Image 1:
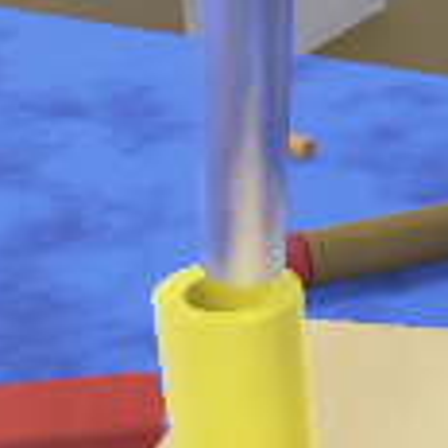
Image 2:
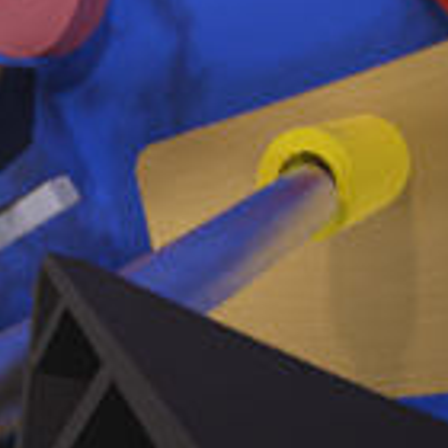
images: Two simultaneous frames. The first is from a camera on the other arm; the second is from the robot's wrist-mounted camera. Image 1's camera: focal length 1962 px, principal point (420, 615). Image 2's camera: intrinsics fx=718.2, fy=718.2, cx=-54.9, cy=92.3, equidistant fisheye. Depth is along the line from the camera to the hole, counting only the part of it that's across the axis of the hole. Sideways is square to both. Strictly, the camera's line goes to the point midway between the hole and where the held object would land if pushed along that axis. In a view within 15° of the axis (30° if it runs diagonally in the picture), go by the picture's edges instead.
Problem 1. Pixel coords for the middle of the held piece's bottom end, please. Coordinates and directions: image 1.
(242, 263)
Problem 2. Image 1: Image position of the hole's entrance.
(227, 292)
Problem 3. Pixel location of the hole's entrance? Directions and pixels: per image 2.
(306, 185)
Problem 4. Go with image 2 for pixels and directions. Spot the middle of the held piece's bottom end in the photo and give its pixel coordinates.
(308, 196)
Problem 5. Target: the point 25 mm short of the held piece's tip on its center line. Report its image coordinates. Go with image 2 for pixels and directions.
(220, 257)
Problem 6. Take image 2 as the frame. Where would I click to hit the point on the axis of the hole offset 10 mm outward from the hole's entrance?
(278, 195)
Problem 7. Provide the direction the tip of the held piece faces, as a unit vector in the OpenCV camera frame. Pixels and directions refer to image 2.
[0.82, -0.22, 0.53]
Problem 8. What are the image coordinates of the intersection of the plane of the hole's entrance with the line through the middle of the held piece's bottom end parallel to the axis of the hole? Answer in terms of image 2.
(316, 193)
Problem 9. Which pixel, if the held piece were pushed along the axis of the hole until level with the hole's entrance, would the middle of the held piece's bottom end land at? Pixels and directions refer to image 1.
(244, 287)
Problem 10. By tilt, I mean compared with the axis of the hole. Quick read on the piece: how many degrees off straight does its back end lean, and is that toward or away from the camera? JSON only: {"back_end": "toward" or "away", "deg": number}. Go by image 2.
{"back_end": "away", "deg": 7}
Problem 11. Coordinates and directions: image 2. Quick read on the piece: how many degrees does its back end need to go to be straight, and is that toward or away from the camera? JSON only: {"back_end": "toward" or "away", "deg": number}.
{"back_end": "toward", "deg": 7}
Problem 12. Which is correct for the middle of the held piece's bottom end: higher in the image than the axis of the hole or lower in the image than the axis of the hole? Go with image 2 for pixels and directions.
Lower
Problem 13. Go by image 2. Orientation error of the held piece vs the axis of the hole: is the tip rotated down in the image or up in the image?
Up
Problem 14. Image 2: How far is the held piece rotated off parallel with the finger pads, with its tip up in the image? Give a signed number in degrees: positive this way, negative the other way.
13
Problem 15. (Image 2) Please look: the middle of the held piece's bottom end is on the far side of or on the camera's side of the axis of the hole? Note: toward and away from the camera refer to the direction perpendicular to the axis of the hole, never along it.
Camera's side
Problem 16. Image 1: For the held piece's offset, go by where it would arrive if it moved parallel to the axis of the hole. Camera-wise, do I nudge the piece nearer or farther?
nearer
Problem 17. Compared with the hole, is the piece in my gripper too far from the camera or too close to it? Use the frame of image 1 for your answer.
It's too far from the camera.
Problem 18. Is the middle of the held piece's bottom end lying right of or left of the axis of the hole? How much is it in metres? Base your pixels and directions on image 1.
0.0022 m right
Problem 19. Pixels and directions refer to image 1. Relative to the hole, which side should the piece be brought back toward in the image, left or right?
Left
